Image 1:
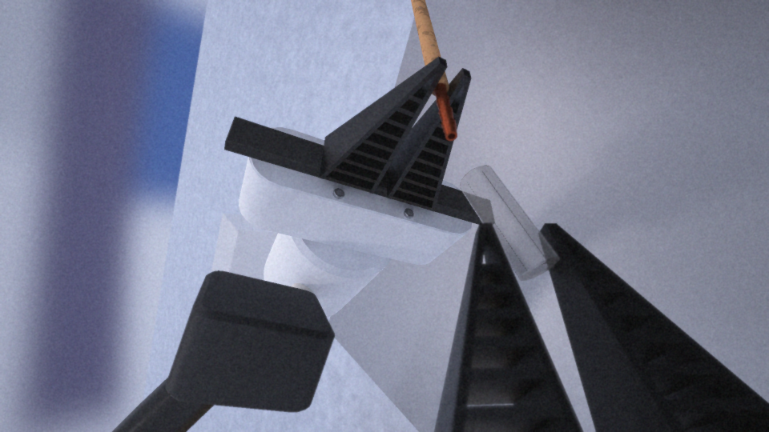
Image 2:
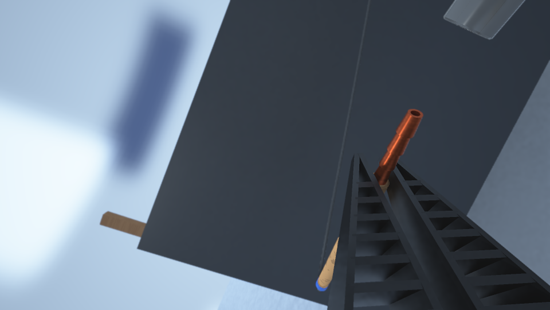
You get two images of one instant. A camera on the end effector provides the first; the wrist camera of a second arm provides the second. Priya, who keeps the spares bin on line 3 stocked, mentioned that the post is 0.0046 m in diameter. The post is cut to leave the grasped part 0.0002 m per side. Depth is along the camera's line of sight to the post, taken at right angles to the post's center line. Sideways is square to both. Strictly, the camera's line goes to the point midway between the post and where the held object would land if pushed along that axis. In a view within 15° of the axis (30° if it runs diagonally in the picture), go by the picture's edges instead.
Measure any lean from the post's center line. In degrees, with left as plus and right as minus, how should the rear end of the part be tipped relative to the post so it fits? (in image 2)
+10°
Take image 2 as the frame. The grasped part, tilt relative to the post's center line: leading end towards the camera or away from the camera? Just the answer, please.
Towards
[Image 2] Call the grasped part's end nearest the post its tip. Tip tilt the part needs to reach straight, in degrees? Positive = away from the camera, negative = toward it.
+16°
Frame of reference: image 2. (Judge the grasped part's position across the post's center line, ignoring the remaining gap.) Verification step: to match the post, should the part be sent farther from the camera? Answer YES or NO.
NO
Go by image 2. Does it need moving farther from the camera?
No.
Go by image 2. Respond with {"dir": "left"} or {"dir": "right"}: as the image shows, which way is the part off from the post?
{"dir": "right"}
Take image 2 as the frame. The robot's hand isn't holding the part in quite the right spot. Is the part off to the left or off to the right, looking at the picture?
It's off to the right.
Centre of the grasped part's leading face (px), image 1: (475, 178)
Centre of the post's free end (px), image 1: (451, 136)
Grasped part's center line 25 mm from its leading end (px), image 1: (529, 254)
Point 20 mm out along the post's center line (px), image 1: (463, 184)
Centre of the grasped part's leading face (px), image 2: (465, 28)
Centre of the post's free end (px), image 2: (415, 113)
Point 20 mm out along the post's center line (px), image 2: (463, 25)
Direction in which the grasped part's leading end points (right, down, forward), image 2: [-0.34, 0.72, 0.60]
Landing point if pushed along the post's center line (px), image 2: (421, 107)
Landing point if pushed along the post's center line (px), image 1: (463, 133)
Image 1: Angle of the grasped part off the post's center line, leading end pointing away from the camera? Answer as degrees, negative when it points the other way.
-10
